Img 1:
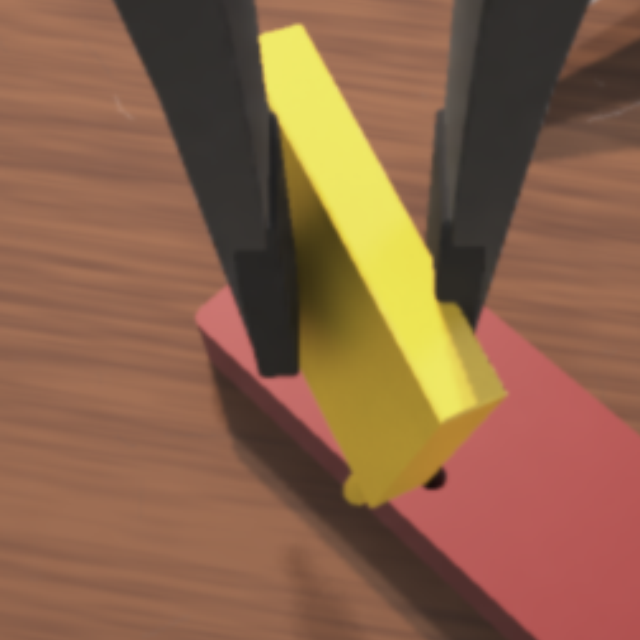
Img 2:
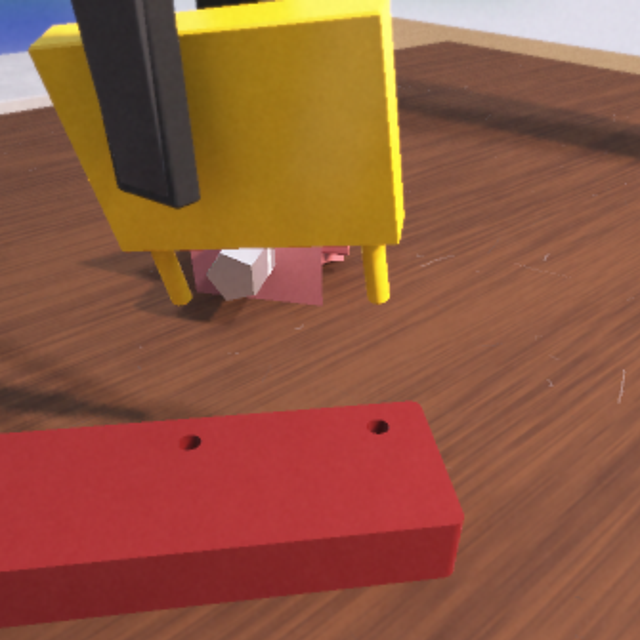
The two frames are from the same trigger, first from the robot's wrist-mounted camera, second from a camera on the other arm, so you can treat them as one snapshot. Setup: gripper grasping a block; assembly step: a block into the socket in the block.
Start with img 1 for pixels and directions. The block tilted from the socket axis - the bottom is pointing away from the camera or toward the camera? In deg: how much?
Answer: 2 degrees away
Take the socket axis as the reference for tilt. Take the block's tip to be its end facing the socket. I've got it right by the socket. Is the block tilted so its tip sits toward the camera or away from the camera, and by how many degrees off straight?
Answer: Tip away from the camera, 2°
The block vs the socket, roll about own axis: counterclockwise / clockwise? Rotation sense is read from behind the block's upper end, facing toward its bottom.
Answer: clockwise
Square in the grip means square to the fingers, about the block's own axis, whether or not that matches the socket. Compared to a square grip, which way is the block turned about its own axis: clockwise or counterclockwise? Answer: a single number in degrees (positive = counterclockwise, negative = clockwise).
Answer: 26
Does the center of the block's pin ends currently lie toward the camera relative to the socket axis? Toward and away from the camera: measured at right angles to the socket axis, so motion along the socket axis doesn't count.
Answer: yes
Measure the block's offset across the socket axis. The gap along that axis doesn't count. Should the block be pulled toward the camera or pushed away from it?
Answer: pushed
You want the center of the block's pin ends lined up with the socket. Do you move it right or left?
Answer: right
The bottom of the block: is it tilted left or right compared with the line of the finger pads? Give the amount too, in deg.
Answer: 13 degrees left
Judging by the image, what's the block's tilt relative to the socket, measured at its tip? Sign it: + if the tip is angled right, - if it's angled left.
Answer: -13°
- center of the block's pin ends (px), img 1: [296, 372]
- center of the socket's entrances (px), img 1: [347, 399]
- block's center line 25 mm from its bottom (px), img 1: [326, 303]
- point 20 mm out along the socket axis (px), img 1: [344, 354]
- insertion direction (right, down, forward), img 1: [-0.02, 0.42, 0.91]
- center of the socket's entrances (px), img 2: [285, 434]
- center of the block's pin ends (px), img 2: [277, 300]
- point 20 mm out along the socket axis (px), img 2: [280, 358]
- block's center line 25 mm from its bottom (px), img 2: [246, 185]
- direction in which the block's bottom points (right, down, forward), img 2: [0.14, 0.61, 0.78]
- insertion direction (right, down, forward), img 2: [-0.01, 0.75, 0.67]
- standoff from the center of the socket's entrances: 27.9 mm
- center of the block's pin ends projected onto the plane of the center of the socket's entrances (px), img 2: [284, 407]
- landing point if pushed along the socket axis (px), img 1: [306, 434]
